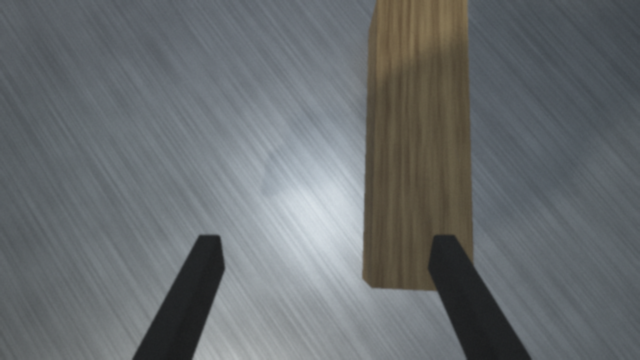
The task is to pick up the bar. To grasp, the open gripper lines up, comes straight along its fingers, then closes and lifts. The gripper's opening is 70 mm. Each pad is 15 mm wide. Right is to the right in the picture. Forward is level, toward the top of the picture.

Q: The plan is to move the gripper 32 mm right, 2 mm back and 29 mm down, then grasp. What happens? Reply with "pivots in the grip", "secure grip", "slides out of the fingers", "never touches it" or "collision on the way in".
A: secure grip

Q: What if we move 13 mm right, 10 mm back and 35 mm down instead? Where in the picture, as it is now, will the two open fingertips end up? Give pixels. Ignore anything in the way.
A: [273, 271] and [433, 271]

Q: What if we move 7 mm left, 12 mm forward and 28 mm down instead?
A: [226, 219] and [391, 219]

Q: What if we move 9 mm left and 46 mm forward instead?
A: [202, 123] and [397, 123]
